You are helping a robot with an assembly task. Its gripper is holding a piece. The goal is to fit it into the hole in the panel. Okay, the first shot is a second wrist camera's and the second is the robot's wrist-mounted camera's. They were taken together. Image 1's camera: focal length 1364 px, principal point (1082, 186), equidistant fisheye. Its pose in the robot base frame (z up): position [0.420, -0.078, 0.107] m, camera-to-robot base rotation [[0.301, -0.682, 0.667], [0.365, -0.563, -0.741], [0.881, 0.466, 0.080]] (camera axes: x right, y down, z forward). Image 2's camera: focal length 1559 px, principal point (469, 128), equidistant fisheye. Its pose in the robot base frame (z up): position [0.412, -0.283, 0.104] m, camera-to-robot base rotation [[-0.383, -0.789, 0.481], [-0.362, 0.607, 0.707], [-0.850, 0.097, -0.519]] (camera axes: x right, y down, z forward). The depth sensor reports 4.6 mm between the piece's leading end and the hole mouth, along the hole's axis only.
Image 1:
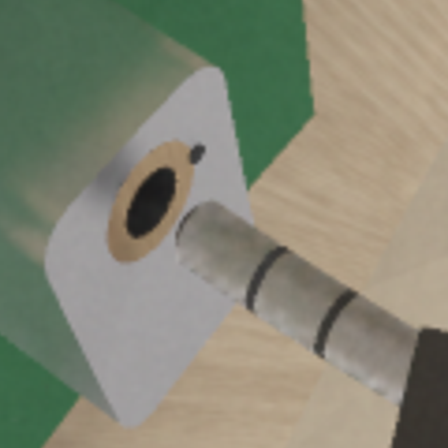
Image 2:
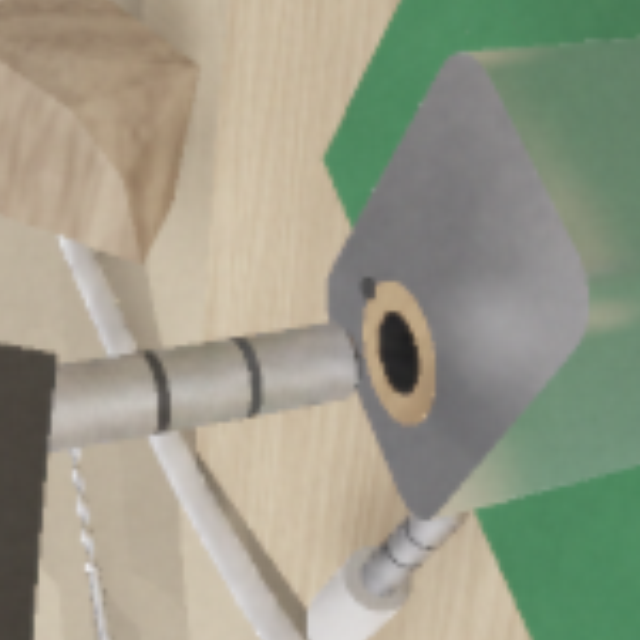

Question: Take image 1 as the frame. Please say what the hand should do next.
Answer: It's lined up and straight, so push it straight in.
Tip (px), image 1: (190, 227)
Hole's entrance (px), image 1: (151, 202)
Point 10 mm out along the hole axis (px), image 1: (233, 258)
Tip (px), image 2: (347, 359)
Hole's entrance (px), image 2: (398, 353)
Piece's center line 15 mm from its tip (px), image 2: (173, 389)
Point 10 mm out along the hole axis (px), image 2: (287, 374)
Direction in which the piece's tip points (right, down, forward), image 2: [0.84, -0.09, 0.53]
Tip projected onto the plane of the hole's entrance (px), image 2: (398, 349)
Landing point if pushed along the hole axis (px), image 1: (153, 201)
